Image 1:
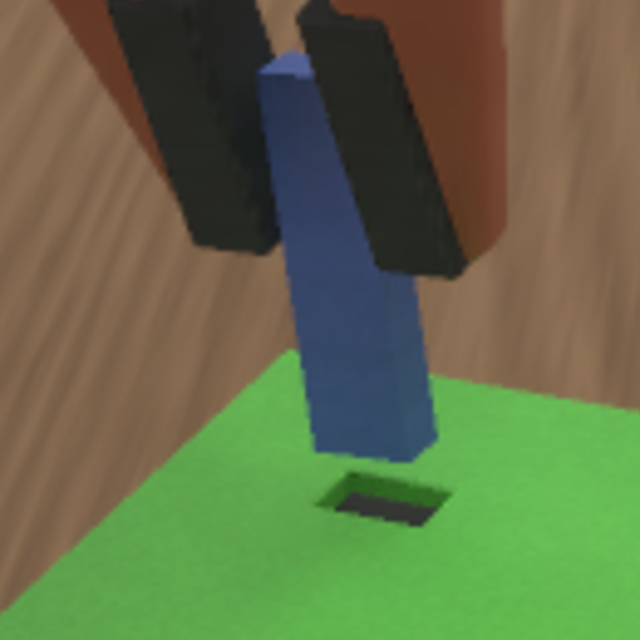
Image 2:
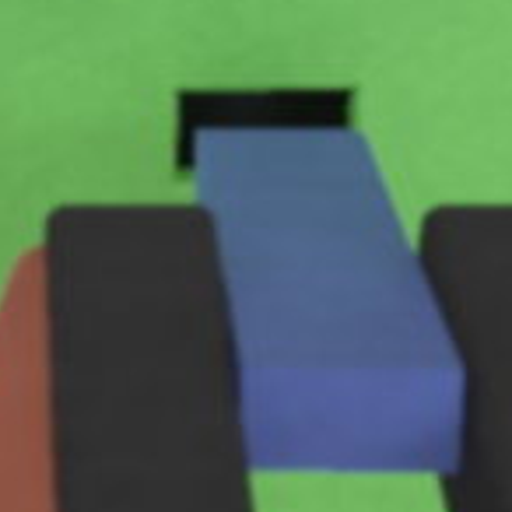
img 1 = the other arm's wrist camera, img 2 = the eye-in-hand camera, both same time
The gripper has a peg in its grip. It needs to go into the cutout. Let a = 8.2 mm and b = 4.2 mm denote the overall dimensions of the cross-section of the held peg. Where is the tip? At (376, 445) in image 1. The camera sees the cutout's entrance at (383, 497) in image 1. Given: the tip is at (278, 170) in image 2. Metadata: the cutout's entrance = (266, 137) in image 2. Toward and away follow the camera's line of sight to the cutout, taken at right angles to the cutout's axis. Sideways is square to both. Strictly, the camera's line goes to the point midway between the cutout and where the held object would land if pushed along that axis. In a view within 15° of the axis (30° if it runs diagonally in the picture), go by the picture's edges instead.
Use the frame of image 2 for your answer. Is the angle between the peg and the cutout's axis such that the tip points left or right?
right

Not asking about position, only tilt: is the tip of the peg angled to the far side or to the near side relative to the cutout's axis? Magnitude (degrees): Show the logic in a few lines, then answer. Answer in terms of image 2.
If it were straight, the peg would be seen about 24° from end-on
It's seen about 19° from end-on
Its tail end leans 24 - 19 = 5° to the near side, so its tip points to the far side
Answer: far side, 5°
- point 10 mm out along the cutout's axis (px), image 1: (366, 381)
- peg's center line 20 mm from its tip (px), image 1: (338, 195)
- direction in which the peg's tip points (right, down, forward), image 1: [0.12, 0.93, 0.35]
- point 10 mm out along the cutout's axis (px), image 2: (296, 216)
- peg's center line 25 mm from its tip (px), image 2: (335, 369)
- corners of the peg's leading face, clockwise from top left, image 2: (196, 129), (363, 130), (360, 212), (194, 210)
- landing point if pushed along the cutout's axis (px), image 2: (265, 137)
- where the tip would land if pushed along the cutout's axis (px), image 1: (383, 497)
